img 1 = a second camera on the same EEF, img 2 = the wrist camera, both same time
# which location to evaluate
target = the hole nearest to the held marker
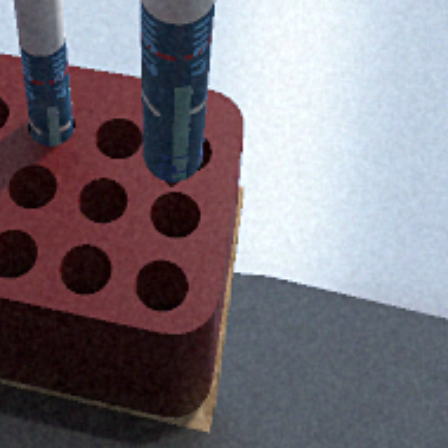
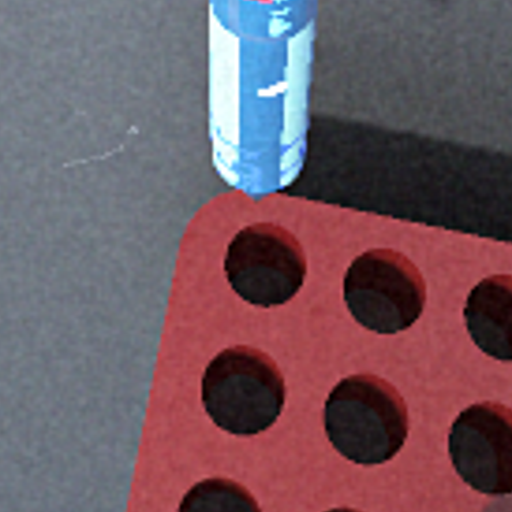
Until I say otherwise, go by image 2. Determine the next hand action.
Swing the held marker's tail end 10.3 degrees toward the bottom of the picture, pivoting on its leading end. Shift the held marker 2 mm to the right and 1 mm toward the bottom of the picture. Then guide it straight in.
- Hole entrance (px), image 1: x=161, y=285
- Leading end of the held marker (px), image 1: x=171, y=184
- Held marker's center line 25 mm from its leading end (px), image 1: x=173, y=138
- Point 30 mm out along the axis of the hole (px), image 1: x=161, y=223
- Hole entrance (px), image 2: x=265, y=264
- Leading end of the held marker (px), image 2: x=257, y=197
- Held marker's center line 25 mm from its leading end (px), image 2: x=259, y=124
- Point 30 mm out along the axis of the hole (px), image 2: x=269, y=230
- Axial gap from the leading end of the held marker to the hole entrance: 49 mm
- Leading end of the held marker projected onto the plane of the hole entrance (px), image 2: x=252, y=257
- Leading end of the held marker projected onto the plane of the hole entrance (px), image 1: x=169, y=289

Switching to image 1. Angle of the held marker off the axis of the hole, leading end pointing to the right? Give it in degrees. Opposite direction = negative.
-0.3
